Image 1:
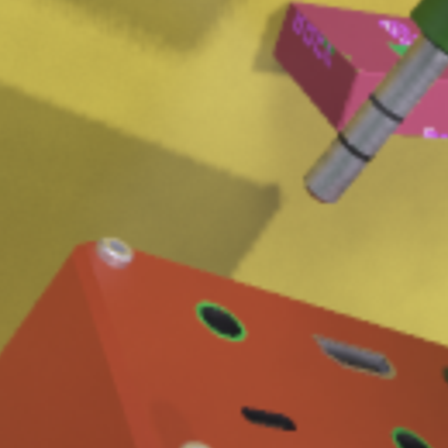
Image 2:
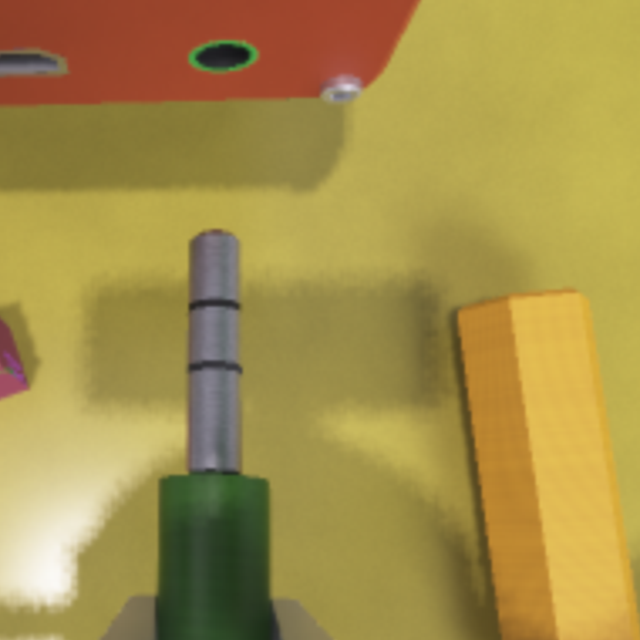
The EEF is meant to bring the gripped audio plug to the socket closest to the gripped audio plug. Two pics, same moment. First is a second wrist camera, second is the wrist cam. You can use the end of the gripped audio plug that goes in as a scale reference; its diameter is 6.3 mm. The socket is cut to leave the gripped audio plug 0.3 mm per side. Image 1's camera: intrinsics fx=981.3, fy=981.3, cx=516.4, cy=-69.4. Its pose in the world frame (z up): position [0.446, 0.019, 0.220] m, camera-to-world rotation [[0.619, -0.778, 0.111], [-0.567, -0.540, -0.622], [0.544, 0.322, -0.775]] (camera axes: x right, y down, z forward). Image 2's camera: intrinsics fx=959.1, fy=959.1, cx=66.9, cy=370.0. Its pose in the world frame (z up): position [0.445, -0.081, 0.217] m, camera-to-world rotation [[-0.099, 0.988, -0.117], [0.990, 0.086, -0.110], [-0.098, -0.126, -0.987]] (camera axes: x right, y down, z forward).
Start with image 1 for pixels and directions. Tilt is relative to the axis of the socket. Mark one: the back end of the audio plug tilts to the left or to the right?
right

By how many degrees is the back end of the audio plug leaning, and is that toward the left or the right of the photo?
4.4°, toward the right.

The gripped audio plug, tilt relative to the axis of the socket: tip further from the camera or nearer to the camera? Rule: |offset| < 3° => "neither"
Further

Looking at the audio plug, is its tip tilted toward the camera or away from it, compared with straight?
away

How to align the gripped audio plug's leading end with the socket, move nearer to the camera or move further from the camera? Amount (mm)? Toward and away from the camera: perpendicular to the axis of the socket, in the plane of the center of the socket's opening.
Nearer, 1 mm
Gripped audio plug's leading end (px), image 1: x=316, y=193
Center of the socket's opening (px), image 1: x=220, y=321
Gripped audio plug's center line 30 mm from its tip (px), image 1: x=442, y=39
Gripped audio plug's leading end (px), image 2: x=214, y=236
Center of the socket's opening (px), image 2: x=223, y=56
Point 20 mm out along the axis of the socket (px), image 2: x=224, y=211
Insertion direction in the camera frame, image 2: [0.01, -0.99, 0.13]
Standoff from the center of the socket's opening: 23 mm
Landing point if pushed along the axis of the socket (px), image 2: x=213, y=57
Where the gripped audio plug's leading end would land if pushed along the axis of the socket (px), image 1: x=227, y=323
